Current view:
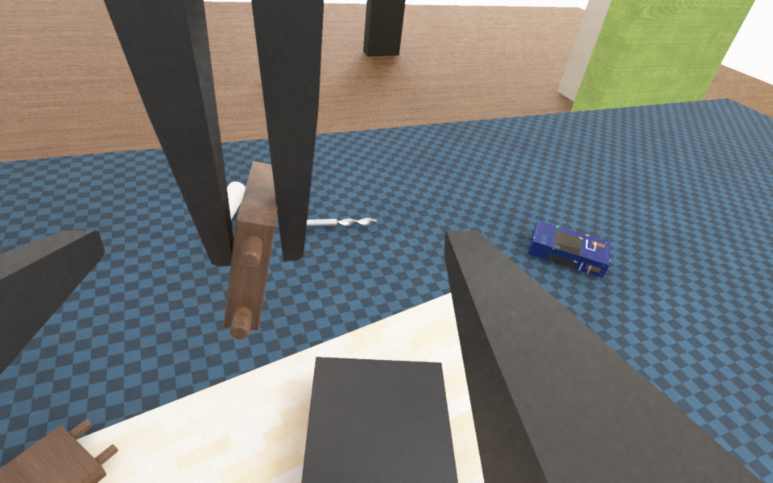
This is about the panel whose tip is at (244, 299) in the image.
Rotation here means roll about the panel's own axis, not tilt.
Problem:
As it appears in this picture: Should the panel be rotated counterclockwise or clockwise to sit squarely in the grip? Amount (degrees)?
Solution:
14 deg counterclockwise
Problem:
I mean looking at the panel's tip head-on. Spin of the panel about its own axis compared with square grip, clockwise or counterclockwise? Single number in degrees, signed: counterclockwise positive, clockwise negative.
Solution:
-14
